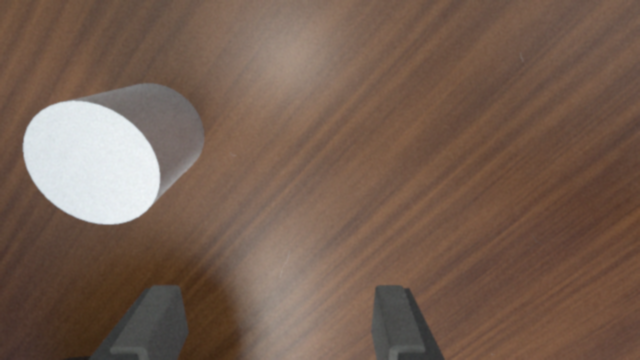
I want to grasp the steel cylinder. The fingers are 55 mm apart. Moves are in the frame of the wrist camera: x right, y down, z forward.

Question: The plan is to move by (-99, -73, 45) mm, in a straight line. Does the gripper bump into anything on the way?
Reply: Yes

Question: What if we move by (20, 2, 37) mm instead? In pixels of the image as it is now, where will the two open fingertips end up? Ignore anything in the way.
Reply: (271, 279) and (406, 278)

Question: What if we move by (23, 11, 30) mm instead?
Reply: (277, 308) and (420, 307)
